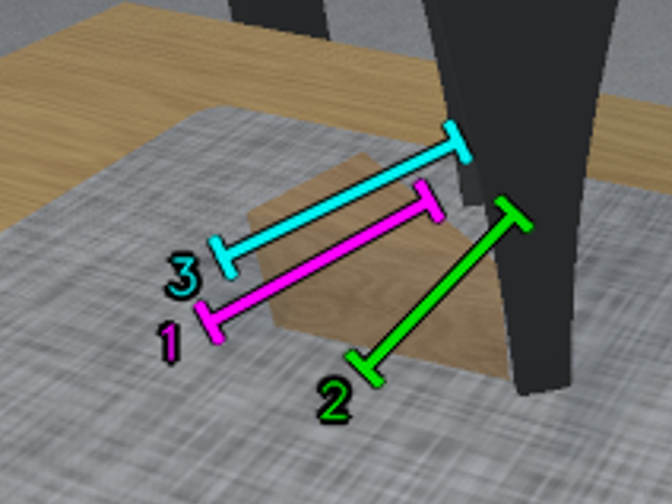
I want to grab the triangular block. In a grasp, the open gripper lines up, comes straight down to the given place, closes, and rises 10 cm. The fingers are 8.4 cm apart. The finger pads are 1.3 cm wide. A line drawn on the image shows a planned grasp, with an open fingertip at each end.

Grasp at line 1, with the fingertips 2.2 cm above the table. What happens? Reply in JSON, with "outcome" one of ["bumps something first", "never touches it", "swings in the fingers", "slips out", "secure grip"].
{"outcome": "secure grip"}
